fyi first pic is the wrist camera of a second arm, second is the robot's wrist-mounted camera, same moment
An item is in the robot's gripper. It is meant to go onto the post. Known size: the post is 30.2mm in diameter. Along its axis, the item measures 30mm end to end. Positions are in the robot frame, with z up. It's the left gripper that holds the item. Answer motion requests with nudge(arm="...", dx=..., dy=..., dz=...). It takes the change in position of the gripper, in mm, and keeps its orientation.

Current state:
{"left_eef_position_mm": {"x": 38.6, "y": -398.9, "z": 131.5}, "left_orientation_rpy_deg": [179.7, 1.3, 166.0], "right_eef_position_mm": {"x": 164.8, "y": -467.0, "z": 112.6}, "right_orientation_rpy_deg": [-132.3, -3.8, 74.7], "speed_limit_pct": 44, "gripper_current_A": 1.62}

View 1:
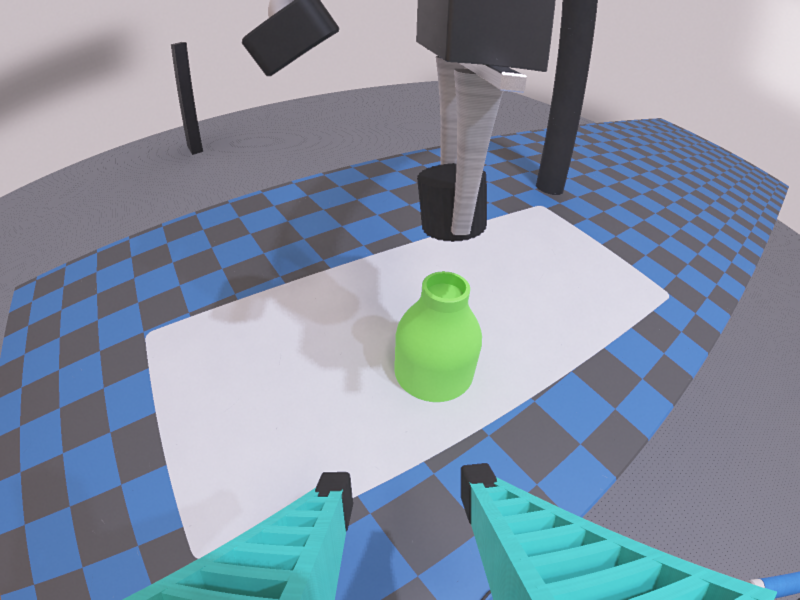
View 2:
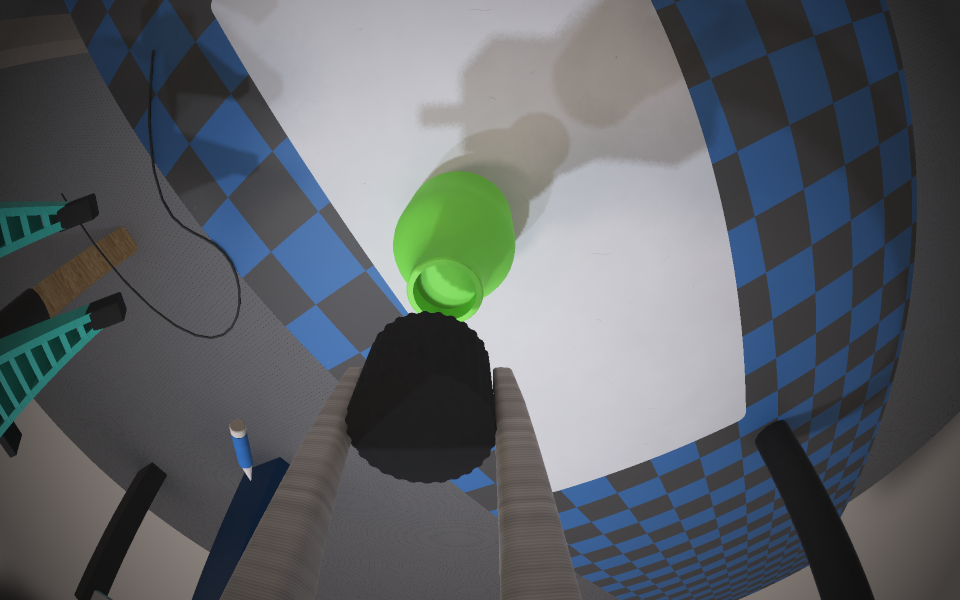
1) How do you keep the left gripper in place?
nudge(arm="left", dx=0.0, dy=0.0, dz=0.0)

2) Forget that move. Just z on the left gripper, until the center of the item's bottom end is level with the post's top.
nudge(arm="left", dx=0.0, dy=0.0, dz=-43.2)

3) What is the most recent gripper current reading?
1.62 A
